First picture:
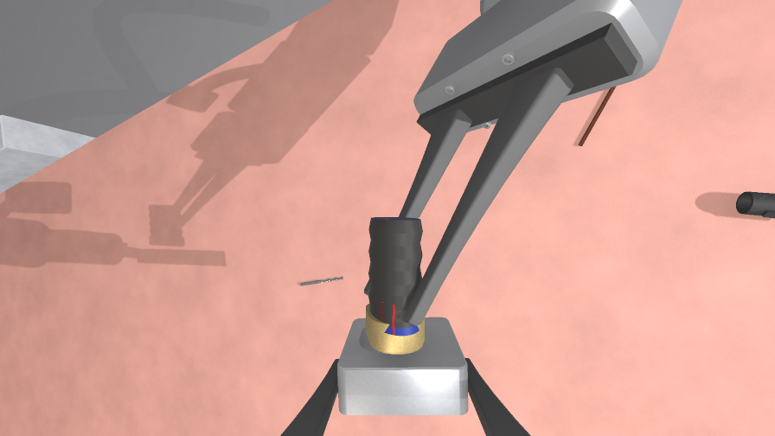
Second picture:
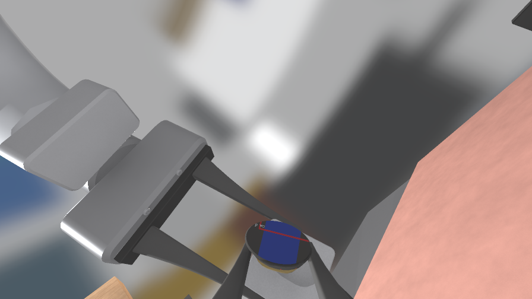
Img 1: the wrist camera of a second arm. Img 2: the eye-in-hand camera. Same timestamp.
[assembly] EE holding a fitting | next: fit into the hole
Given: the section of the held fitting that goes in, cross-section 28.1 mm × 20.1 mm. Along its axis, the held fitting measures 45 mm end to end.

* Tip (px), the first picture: (393, 337)
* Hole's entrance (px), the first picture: (389, 335)
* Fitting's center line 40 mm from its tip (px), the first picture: (394, 231)
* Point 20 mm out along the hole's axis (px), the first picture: (388, 287)
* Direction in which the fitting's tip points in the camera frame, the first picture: [-0.01, 1.00, 0.04]
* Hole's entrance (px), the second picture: (296, 260)
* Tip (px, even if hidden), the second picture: (278, 253)
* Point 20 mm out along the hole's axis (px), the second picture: (298, 255)
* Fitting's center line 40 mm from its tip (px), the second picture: (277, 243)
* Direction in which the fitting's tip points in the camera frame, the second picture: [0.07, 0.52, 0.85]
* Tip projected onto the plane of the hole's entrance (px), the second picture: (278, 254)
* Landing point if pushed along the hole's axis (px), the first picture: (394, 348)

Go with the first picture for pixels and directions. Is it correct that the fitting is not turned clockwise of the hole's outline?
Yes

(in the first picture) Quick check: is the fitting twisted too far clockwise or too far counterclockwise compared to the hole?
counterclockwise

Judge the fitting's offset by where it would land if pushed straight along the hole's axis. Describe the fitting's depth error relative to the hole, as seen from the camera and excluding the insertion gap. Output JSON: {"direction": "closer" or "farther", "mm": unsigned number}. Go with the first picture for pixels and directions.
{"direction": "closer", "mm": 11}

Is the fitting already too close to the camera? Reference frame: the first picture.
Yes

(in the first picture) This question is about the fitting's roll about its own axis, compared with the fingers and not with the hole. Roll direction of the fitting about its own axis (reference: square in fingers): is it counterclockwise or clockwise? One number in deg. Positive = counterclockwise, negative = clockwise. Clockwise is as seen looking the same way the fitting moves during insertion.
-15

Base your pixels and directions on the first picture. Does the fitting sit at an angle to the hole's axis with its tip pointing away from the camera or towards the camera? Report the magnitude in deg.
Towards, 1°

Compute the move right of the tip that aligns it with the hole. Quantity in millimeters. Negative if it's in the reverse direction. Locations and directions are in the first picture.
-2

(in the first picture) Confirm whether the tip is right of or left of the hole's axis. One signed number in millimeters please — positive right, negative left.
+2

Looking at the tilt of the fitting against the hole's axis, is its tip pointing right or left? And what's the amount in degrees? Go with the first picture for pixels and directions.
Left, 2°

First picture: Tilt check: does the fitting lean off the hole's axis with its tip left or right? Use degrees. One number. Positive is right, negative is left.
-2

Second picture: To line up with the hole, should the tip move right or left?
Right

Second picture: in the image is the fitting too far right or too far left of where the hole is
too far left
